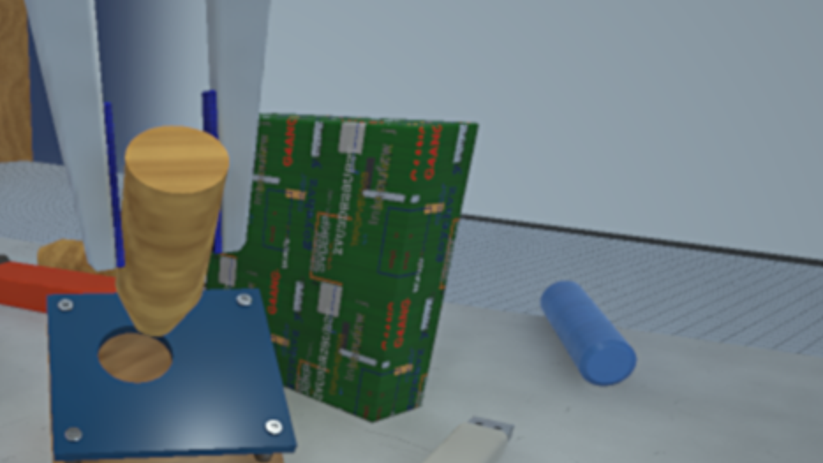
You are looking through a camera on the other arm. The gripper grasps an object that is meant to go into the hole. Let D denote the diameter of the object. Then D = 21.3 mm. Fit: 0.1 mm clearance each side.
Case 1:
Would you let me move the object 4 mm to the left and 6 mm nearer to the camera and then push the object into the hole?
No. That move goes the wrong way. Move the object 4 mm to the left and 6 mm further from the camera. Then slide it straight in.
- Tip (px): (154, 320)
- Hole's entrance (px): (135, 353)
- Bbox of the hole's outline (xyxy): [97, 325, 173, 382]
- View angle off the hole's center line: 42°
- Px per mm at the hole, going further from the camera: 2.7
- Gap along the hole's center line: 20 mm
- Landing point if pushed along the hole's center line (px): (147, 370)
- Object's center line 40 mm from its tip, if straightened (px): (172, 189)
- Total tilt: 2°
